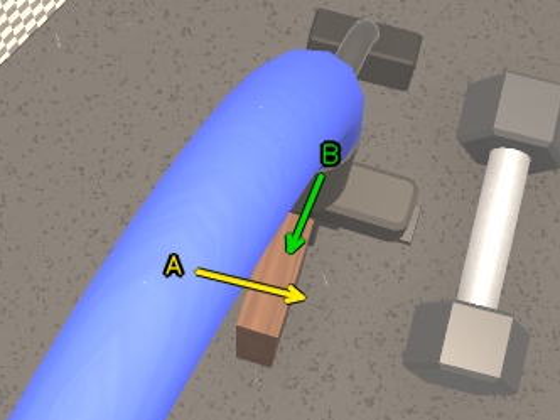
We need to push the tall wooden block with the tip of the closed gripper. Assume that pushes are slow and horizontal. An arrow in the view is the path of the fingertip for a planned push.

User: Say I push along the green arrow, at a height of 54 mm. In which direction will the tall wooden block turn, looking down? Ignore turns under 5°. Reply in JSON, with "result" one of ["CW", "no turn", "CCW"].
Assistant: {"result": "no turn"}
